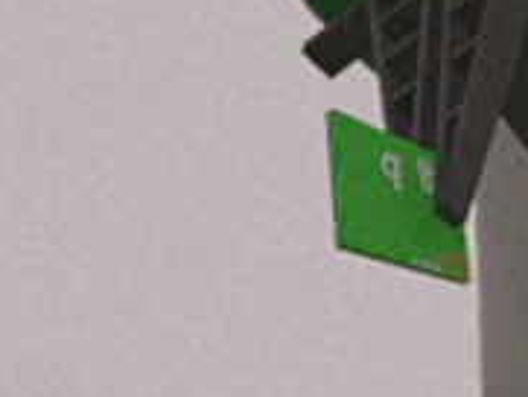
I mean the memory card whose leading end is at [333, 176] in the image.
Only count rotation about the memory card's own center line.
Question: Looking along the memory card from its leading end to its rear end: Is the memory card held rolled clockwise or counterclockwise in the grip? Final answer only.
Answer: Clockwise
